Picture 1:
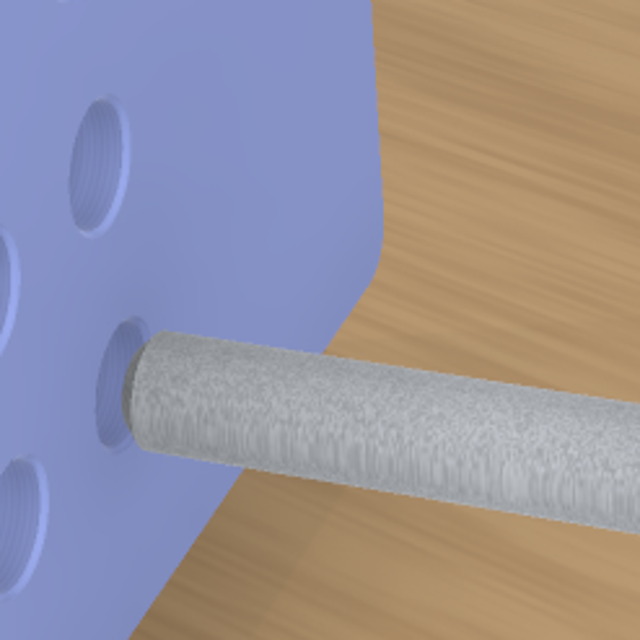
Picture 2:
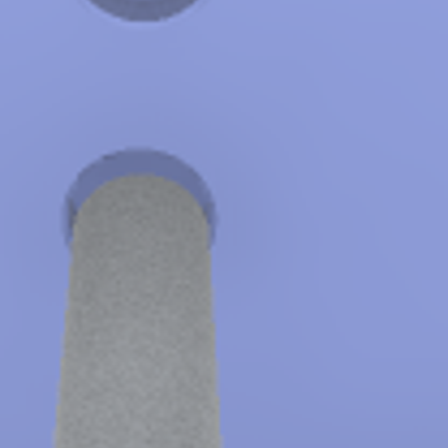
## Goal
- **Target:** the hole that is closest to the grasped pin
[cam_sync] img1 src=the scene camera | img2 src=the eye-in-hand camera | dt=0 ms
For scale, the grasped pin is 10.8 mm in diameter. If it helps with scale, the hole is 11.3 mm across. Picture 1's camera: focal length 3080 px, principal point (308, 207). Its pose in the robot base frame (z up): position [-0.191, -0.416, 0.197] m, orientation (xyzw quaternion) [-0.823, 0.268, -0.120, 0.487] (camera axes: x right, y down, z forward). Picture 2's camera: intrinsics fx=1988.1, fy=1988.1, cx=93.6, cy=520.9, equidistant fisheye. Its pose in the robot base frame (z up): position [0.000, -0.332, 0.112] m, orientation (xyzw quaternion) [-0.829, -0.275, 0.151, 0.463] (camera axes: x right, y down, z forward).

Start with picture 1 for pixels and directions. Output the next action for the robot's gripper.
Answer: It's lined up and straight, so slide it straight in.
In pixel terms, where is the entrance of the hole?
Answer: (125, 385)
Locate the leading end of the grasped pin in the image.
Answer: (139, 387)
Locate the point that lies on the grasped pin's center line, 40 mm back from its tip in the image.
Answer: (574, 458)
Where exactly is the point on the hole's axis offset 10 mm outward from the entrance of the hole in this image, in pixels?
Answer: (229, 402)
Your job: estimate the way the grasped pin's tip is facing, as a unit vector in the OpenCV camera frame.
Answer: [-0.93, -0.13, 0.34]
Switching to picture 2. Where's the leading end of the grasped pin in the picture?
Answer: (141, 229)
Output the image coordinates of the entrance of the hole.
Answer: (139, 220)
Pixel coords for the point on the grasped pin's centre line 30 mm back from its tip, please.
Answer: (138, 408)
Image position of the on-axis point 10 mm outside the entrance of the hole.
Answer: (138, 272)
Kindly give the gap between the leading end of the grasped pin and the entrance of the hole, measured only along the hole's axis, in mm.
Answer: 1.3 mm
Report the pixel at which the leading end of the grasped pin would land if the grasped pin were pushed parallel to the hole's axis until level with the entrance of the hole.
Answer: (141, 222)
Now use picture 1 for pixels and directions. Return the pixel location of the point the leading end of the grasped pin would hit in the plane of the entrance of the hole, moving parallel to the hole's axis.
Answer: (125, 385)
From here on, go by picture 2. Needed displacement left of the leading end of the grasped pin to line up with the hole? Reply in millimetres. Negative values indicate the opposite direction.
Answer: 0.2
